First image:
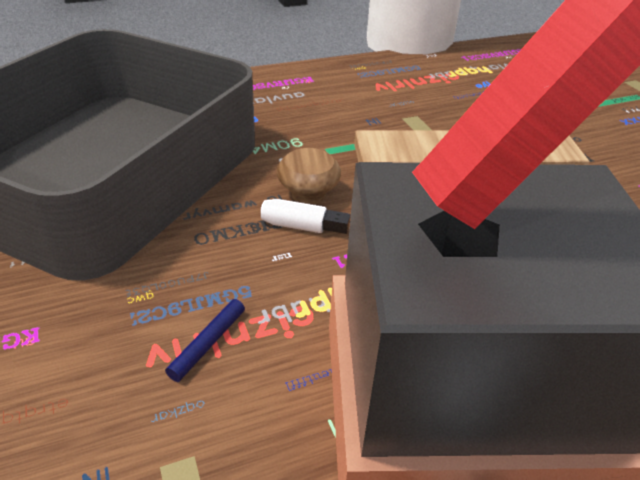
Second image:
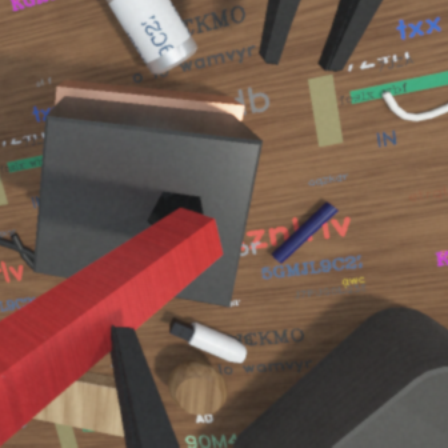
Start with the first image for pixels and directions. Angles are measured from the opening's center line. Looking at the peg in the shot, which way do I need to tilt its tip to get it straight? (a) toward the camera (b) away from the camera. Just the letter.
b

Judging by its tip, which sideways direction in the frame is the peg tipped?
Left

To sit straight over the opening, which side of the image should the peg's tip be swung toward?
Right

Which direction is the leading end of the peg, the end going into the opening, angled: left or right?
left

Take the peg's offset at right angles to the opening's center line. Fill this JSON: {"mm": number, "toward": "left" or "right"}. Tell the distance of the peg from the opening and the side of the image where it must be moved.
{"mm": 6.1, "toward": "right"}

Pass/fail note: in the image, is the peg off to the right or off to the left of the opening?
Off to the left

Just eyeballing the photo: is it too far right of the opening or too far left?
It's too far left.
